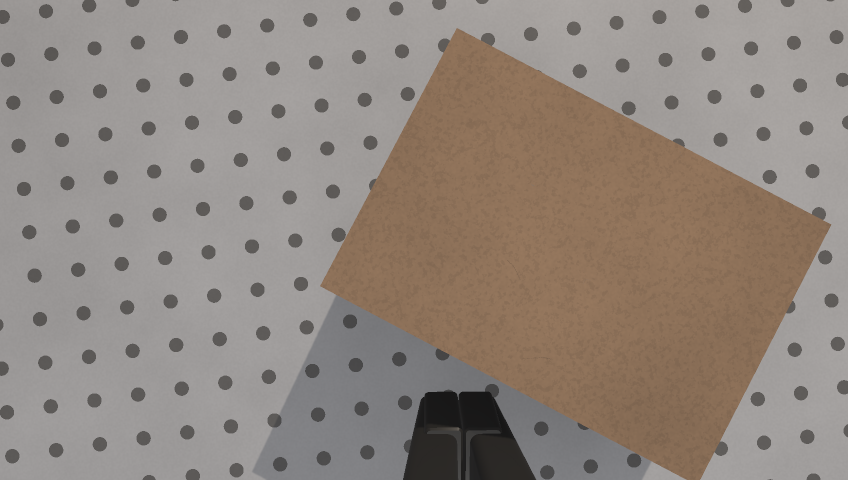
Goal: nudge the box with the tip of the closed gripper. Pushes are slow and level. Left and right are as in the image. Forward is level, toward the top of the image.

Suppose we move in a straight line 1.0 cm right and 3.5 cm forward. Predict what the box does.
It slides, and turns clockwise by about 5° (seen from above).

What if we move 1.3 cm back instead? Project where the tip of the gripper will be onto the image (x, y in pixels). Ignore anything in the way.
(457, 466)
